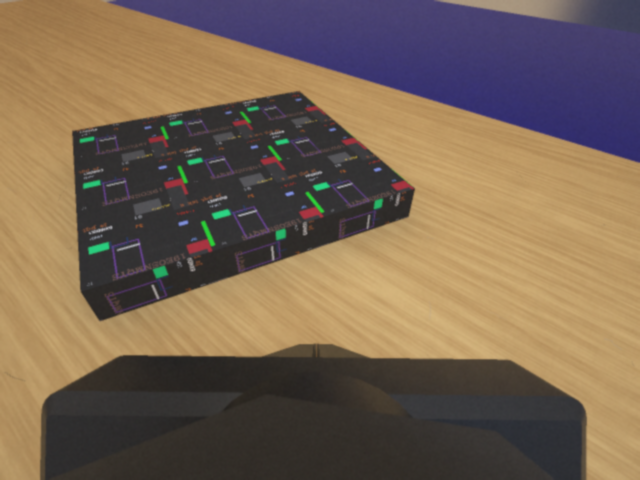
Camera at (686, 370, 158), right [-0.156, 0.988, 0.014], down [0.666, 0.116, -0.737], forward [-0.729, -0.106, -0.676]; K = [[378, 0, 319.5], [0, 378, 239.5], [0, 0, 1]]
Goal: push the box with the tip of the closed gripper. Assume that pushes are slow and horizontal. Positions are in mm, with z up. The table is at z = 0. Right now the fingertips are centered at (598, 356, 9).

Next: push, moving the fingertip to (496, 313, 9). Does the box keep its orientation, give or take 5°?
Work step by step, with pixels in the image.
The push goes from (316, 351) to (277, 203).
In the image, it goes mostly up.
The center of mass is at (229, 171).
The push's line passes right of the center of mass.
Pushing up, right of the center of mass, turns it counterclockwise.
Answer: No.

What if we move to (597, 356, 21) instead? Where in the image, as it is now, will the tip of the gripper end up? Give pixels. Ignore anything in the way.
(316, 333)
